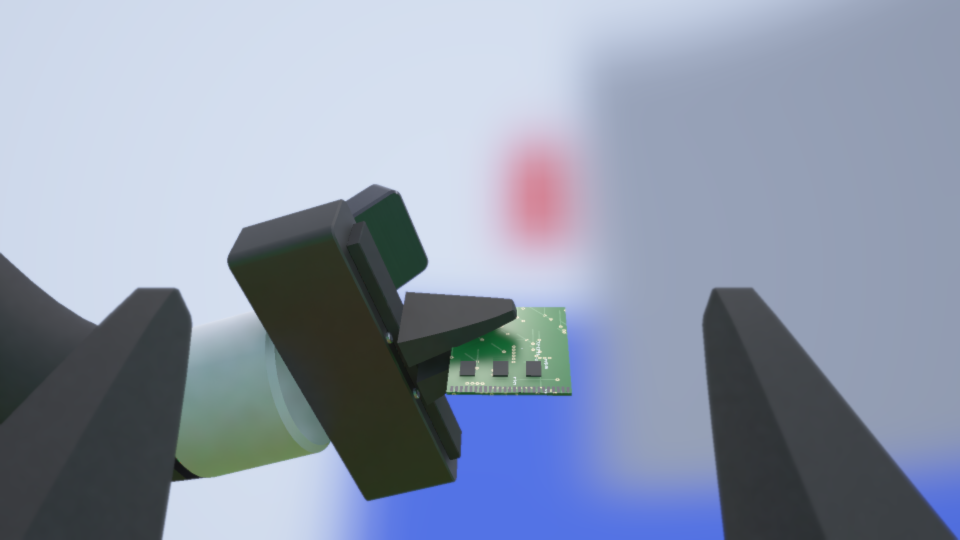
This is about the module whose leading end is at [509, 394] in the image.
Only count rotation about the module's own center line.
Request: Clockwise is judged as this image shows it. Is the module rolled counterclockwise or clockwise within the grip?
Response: clockwise

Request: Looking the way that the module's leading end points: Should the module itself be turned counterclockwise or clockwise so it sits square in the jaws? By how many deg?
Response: clockwise, 17°
